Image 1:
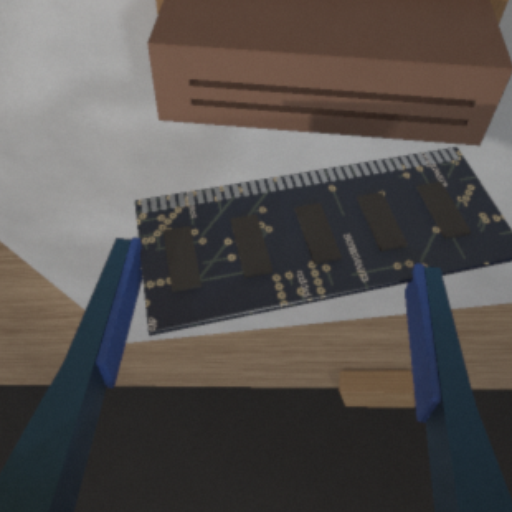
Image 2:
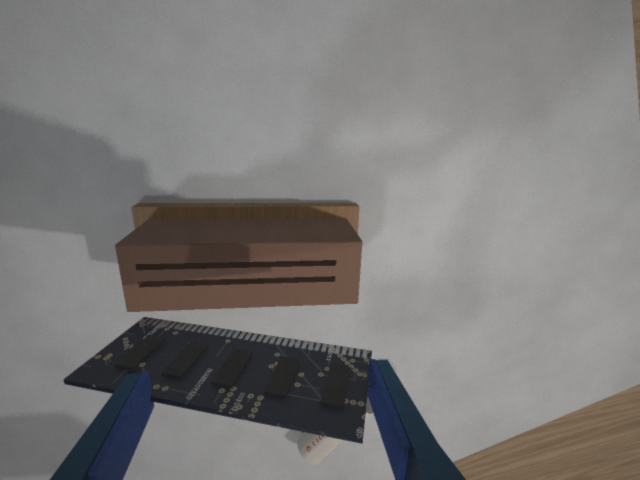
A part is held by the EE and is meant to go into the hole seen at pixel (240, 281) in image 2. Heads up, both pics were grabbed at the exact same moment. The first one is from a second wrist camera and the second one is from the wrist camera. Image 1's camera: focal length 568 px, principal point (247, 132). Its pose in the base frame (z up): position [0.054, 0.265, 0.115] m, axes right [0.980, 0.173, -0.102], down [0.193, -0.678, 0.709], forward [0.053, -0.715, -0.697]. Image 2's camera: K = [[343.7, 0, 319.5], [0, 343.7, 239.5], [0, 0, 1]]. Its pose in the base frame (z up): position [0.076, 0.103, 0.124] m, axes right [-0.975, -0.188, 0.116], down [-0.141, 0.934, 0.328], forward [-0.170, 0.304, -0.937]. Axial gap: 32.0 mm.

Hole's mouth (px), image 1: (329, 93)
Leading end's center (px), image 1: (302, 173)
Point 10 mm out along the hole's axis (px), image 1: (329, 118)
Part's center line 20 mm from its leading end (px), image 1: (330, 247)
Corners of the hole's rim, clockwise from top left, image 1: (191, 79), (473, 100), (470, 107), (192, 86)
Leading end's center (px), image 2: (251, 334)
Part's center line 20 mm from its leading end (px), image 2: (221, 378)
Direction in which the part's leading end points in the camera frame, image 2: [0.20, -0.32, 0.93]
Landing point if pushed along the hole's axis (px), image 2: (256, 287)
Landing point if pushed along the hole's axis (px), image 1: (307, 82)
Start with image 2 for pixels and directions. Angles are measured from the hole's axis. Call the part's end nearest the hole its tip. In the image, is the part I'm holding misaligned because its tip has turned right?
Yes
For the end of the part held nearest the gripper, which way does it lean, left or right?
left
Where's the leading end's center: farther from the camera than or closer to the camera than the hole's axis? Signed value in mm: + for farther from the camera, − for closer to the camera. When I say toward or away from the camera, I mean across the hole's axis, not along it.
1.7
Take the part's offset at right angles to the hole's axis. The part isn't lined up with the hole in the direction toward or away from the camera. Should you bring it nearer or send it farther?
Nearer
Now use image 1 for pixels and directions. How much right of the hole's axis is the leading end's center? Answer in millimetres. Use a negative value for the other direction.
-6.1
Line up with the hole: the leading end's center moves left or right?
Right
